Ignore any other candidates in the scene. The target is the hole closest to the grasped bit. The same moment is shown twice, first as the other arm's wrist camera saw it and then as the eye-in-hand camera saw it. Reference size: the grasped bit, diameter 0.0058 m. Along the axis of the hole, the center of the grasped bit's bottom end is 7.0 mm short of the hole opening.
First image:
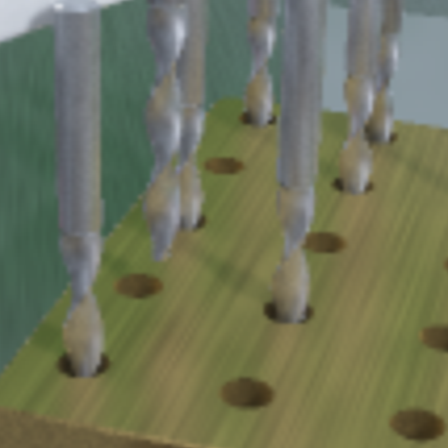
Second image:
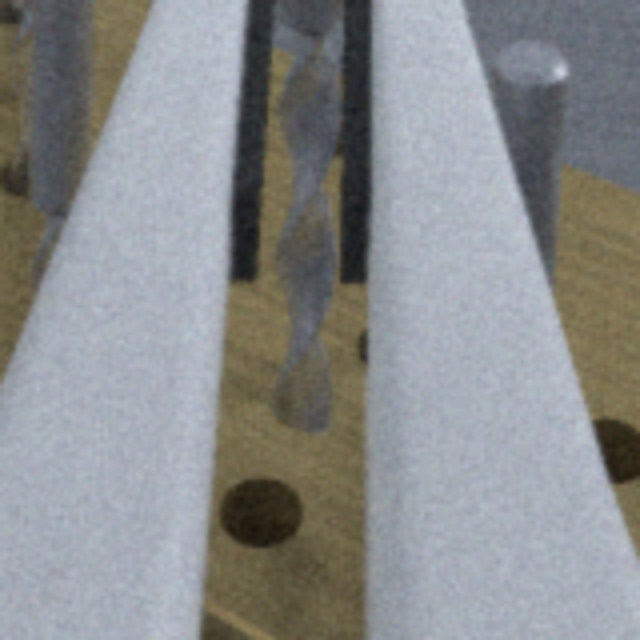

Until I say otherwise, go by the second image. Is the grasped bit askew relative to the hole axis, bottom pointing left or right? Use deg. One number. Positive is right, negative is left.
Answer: 1

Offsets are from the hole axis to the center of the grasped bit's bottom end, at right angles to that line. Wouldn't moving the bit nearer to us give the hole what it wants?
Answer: Yes

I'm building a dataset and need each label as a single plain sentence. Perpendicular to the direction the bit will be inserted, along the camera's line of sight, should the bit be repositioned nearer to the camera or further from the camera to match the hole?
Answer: It should be repositioned nearer to the camera.
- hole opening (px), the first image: x=138, y=285
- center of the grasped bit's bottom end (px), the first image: x=161, y=253
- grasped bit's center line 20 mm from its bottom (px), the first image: x=163, y=131
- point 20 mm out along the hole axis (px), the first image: x=138, y=168
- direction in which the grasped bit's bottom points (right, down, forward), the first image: [-0.03, 0.83, 0.55]
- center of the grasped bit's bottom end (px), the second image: x=301, y=419
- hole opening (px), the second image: x=261, y=512
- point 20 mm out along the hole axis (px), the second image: x=268, y=313
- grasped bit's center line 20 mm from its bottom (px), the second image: x=306, y=219
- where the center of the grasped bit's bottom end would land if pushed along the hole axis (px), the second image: x=298, y=487
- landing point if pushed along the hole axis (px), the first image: x=160, y=294

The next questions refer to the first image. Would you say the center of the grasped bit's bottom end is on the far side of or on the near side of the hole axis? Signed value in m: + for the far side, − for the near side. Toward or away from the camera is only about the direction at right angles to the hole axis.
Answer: -0.003

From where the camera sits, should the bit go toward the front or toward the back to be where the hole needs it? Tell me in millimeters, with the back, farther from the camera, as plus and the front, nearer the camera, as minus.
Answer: +3 mm

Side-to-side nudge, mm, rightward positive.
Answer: -3 mm

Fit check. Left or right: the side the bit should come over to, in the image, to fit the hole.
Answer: Left
